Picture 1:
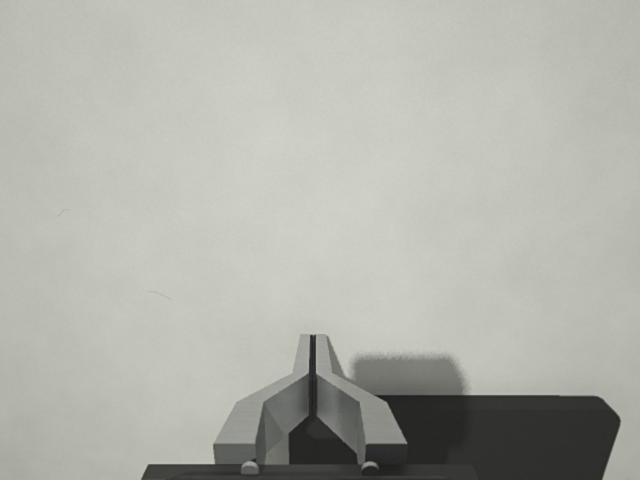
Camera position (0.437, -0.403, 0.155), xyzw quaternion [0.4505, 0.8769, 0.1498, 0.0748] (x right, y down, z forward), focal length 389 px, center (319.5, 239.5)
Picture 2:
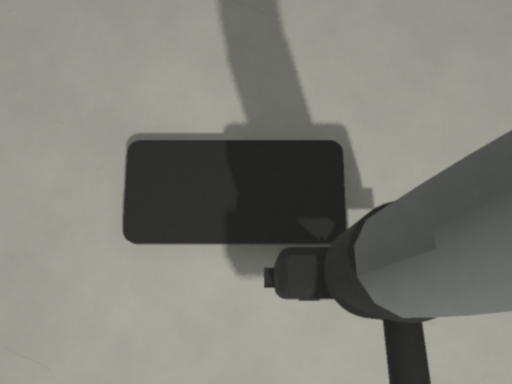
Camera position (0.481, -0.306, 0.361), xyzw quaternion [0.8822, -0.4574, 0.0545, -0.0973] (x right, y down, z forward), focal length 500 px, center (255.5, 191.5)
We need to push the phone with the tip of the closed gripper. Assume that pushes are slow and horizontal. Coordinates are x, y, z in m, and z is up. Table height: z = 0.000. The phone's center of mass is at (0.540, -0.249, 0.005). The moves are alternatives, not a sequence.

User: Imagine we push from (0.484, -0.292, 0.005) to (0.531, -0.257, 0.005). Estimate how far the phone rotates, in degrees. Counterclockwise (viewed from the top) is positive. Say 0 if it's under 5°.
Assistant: 0

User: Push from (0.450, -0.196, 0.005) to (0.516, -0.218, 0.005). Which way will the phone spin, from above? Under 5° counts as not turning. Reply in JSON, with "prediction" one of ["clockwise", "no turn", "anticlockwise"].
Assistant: {"prediction": "clockwise"}

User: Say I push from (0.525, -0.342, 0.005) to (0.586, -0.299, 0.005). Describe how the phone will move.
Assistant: It slides, and turns counterclockwise by about 30° (seen from above).

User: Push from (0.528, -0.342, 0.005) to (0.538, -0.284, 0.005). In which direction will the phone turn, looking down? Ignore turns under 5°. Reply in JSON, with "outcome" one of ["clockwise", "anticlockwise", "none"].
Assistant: {"outcome": "anticlockwise"}
